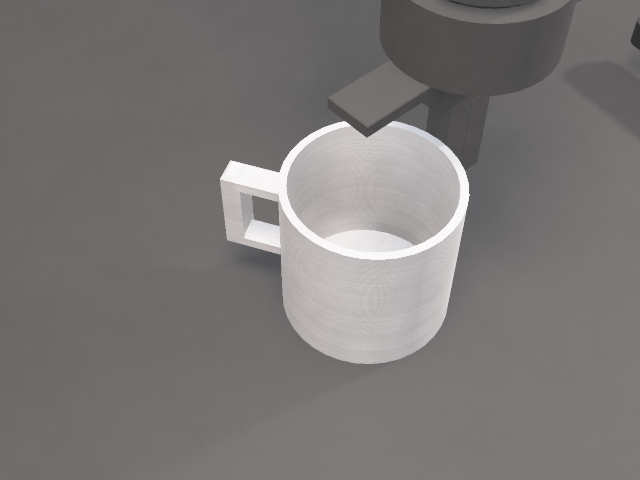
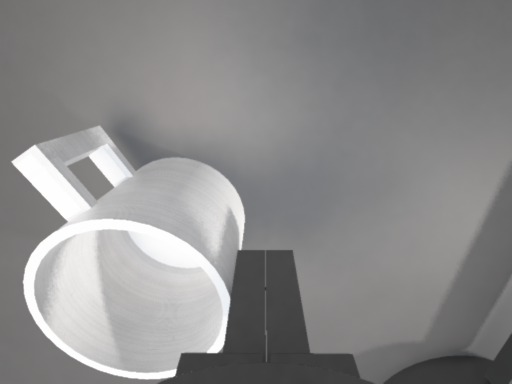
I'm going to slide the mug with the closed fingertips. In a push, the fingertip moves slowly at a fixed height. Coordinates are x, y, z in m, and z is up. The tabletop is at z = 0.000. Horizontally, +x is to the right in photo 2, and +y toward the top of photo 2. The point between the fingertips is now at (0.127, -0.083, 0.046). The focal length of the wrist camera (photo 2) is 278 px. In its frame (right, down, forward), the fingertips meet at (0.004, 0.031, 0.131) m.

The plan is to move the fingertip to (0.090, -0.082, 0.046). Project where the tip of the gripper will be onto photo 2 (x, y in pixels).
(186, 254)

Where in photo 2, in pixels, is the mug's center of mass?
(159, 237)

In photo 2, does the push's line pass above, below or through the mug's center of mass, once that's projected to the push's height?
Through it

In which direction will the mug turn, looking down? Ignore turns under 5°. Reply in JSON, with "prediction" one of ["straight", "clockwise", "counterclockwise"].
{"prediction": "straight"}

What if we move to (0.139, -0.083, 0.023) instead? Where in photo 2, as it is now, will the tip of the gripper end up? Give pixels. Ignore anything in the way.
(285, 233)

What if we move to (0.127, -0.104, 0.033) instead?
(264, 276)

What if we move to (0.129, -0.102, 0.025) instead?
(267, 263)

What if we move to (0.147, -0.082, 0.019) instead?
(300, 227)

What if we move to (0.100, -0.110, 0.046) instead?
(211, 301)

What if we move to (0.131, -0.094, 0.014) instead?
(270, 240)

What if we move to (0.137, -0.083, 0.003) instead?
(281, 216)
